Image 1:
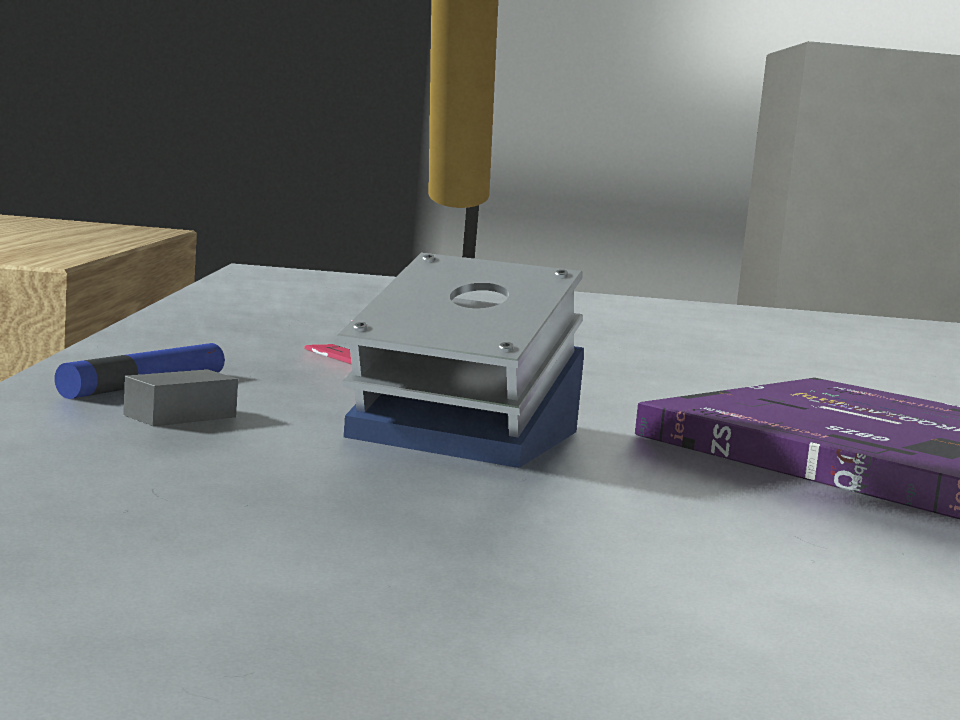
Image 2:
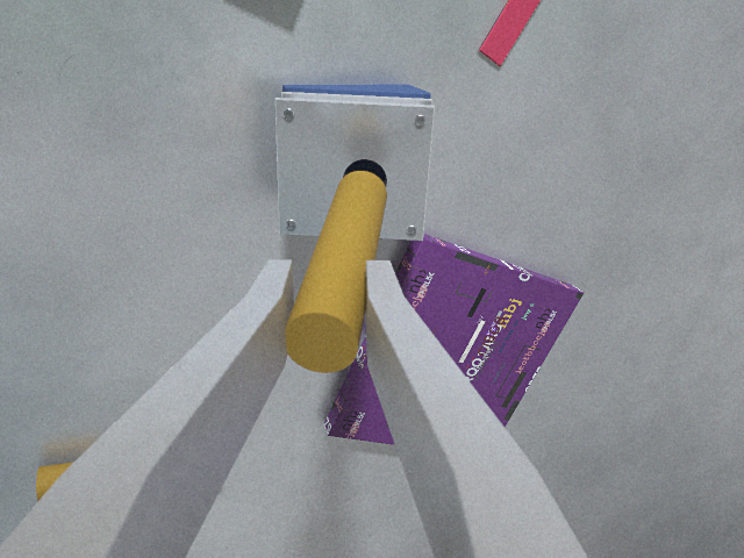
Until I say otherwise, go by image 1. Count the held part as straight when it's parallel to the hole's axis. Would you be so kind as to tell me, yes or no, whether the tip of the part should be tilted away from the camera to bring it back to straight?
No
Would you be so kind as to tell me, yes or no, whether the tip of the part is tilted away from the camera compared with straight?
Yes
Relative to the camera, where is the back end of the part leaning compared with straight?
Toward the camera
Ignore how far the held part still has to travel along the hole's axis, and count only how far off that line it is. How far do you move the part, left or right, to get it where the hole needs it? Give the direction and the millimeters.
4.7 mm right
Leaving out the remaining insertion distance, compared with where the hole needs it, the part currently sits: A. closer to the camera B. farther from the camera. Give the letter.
B
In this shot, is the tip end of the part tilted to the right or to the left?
It's tilted to the left.
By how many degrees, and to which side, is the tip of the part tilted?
4.4° to the left
